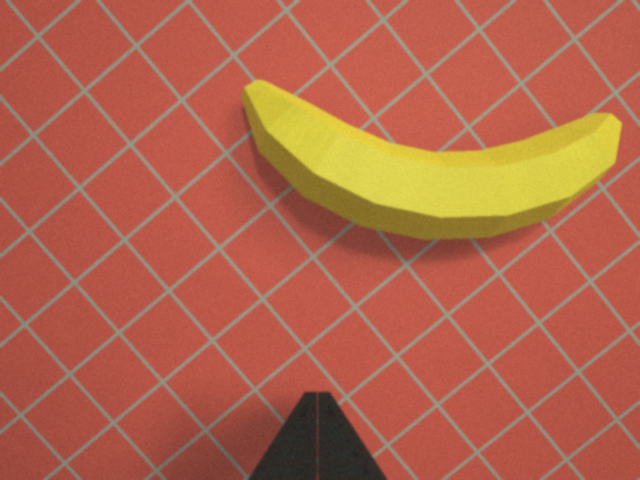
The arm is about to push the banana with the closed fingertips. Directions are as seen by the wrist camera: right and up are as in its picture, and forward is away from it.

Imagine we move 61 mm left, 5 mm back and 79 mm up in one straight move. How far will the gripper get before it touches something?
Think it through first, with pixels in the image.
Path of the gripper's tip: (317, 408) to (124, 165)
Height above the table: 14 mm to 14 mm
Nothing is in the way.
Answer: All the way
